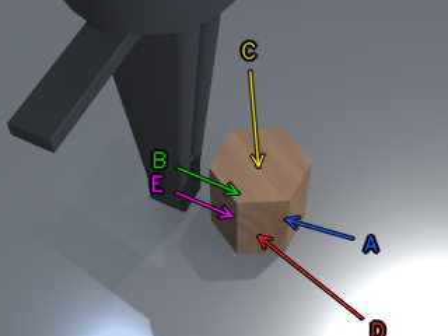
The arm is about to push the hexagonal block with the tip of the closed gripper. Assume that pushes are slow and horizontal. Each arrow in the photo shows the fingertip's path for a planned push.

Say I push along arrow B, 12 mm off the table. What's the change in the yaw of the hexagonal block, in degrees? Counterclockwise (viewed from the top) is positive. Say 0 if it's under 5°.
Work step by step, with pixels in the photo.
The push goes from [177, 167] to [237, 193].
In the photo, it goes mostly right.
The center of mass is at [259, 192]. Projected to the push's height, it's at [258, 201].
The push's line passes through the center of mass.
Pushing right, through the center of mass, slides it with almost no turn.
Answer: 0
